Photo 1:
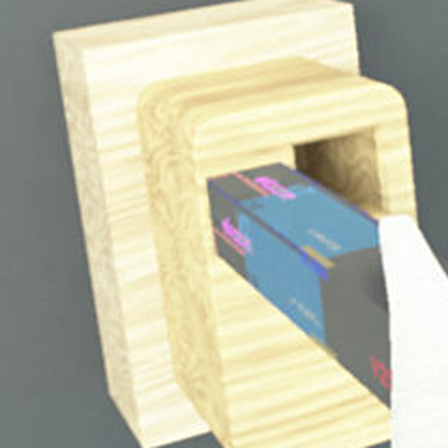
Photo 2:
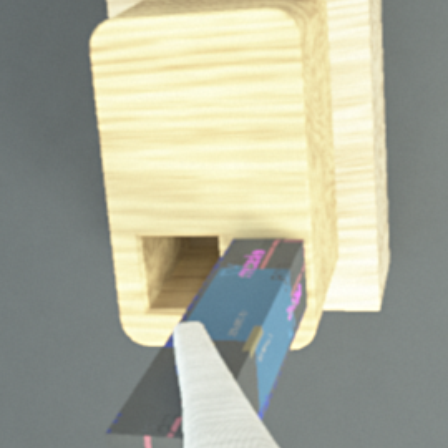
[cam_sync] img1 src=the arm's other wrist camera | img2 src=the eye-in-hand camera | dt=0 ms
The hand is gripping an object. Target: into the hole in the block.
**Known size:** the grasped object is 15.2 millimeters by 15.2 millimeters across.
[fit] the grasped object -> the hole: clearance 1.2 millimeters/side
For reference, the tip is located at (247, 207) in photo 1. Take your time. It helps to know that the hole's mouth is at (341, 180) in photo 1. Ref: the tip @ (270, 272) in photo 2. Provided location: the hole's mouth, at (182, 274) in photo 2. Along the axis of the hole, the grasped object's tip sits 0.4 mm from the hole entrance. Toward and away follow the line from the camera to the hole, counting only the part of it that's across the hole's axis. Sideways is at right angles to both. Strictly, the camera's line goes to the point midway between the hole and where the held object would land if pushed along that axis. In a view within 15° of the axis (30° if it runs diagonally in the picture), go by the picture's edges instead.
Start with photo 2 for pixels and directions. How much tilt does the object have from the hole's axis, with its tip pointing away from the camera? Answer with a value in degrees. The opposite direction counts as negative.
0
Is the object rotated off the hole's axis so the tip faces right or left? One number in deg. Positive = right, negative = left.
1
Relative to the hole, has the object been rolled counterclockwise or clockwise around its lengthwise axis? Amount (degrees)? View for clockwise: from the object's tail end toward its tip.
0°
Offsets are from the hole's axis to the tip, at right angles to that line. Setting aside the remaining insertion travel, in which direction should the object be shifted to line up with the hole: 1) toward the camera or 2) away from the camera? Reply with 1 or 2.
2
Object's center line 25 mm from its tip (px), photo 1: (297, 244)
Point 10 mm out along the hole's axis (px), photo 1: (362, 192)
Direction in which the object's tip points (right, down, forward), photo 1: [-0.38, -0.18, 0.91]
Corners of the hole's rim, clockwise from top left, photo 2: (139, 237), (218, 237), (224, 312), (147, 310)
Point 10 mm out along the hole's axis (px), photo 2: (170, 292)
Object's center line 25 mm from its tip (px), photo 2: (247, 317)
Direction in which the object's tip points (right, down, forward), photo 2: [0.32, -0.31, 0.90]
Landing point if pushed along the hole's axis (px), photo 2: (270, 271)
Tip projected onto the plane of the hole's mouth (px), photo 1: (247, 206)
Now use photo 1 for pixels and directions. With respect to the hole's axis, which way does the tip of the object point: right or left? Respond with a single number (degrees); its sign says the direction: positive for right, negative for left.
-1
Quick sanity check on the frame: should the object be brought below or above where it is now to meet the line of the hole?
Above
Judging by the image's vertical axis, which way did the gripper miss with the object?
Down
